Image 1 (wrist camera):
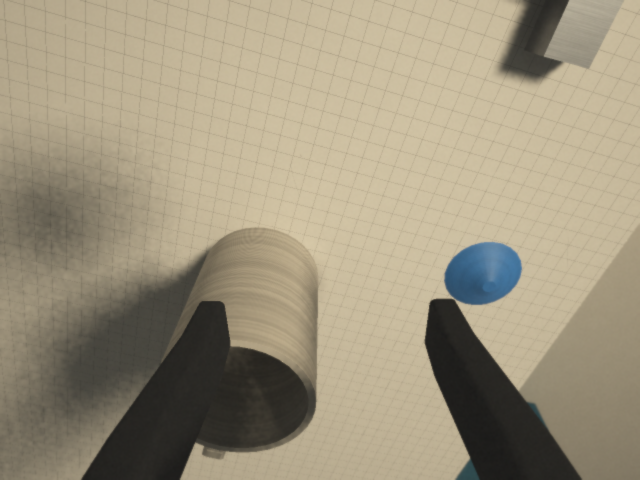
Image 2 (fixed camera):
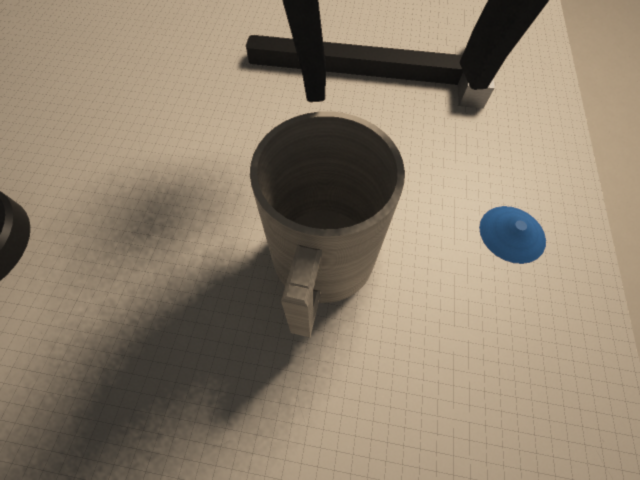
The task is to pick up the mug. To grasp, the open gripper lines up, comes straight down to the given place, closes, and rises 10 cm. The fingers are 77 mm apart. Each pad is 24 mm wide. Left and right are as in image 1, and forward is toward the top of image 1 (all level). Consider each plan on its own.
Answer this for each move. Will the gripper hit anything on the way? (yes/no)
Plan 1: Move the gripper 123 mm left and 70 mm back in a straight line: no
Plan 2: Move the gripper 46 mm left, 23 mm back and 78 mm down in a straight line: yes
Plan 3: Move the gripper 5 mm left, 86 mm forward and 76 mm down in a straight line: no
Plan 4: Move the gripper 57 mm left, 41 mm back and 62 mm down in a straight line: yes
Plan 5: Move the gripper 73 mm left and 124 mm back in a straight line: no
